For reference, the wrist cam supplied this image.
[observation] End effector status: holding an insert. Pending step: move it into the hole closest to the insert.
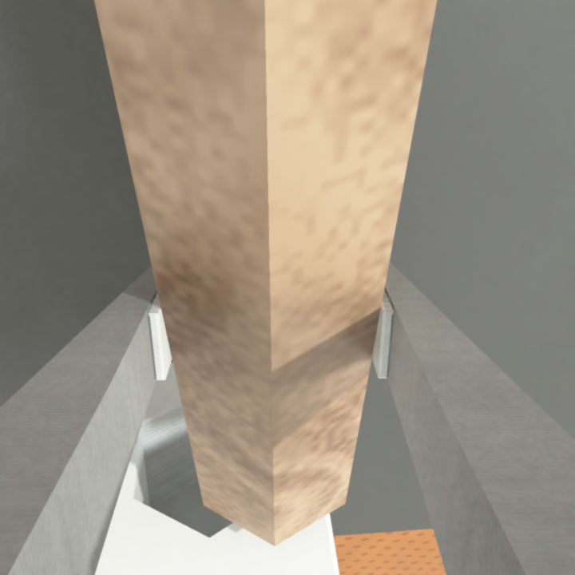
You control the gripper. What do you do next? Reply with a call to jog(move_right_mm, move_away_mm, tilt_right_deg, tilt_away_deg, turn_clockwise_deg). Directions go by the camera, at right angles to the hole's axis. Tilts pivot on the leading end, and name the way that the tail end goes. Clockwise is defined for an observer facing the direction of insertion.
jog(-18.2, 6.5, 6, 1, -5)
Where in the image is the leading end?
(274, 466)
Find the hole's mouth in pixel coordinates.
(208, 455)
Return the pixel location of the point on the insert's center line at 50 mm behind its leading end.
(272, 346)
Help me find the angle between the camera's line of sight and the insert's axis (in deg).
28 degrees
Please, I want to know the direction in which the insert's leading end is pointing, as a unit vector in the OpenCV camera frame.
[-0.01, 0.71, 0.70]
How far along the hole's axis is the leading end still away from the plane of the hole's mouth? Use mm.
9.8 mm
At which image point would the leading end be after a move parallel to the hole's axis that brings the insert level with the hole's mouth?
(271, 483)
